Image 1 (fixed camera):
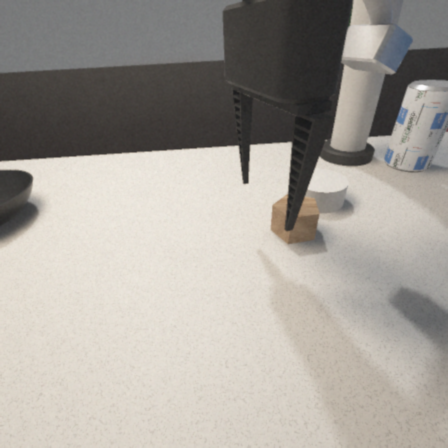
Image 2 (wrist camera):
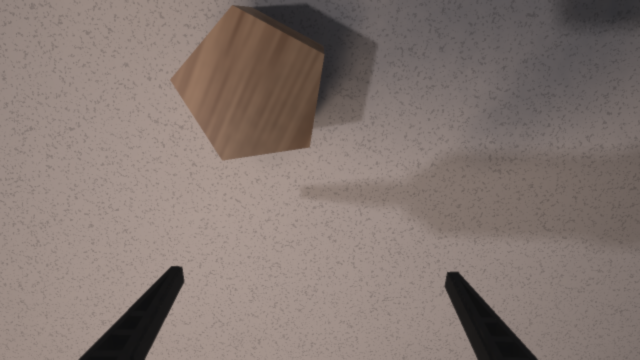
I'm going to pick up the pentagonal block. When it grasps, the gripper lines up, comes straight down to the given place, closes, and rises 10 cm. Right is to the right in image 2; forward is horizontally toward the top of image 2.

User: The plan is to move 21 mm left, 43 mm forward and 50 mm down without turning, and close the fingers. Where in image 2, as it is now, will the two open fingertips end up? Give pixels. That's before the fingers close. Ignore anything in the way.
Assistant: (155, 103) and (367, 108)

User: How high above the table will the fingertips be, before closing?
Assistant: 13 mm

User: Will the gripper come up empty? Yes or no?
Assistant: No

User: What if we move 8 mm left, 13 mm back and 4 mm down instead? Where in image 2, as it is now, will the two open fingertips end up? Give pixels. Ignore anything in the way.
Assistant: (170, 296) and (414, 301)

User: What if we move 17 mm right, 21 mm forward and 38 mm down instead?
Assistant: (252, 167) and (466, 172)

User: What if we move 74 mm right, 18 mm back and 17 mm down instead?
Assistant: (403, 284) and (624, 288)

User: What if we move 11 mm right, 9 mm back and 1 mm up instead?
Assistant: (220, 297) and (476, 302)

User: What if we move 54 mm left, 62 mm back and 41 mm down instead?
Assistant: (116, 328) and (291, 331)

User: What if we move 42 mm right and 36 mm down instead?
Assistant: (318, 218) and (523, 222)

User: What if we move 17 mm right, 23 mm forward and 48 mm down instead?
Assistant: (256, 154) and (458, 158)
